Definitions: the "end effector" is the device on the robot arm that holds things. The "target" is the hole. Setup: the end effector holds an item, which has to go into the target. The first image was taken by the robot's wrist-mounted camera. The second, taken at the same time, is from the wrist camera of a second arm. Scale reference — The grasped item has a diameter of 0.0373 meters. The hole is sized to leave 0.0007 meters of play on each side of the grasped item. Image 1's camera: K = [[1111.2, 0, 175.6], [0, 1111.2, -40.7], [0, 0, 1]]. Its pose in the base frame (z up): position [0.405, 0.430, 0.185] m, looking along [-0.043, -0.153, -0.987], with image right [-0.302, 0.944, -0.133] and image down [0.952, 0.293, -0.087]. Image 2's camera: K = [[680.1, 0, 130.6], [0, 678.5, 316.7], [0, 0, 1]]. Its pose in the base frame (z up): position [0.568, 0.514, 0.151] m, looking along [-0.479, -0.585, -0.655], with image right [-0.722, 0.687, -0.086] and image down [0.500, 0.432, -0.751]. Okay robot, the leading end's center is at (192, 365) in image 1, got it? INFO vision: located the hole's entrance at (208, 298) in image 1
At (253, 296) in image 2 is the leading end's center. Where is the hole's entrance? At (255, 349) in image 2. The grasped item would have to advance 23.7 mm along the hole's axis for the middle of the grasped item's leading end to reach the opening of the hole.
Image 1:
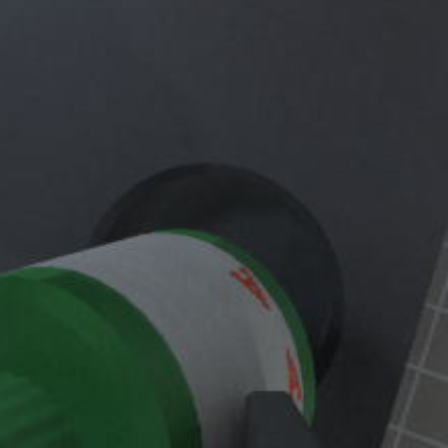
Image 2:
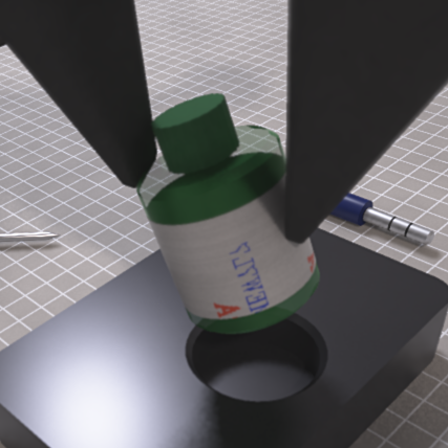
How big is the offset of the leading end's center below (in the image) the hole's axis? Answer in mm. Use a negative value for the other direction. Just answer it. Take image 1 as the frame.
4

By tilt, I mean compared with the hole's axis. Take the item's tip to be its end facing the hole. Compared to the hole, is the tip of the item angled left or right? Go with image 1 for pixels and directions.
Right.

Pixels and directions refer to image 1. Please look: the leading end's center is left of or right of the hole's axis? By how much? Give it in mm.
0 mm
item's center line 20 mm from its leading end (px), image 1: (118, 404)
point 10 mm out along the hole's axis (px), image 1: (201, 313)
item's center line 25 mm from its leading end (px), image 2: (225, 218)
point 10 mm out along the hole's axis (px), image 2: (256, 324)
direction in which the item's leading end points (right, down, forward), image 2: [0.37, 0.80, 0.47]
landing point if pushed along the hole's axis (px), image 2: (251, 357)
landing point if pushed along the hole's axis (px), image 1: (209, 324)
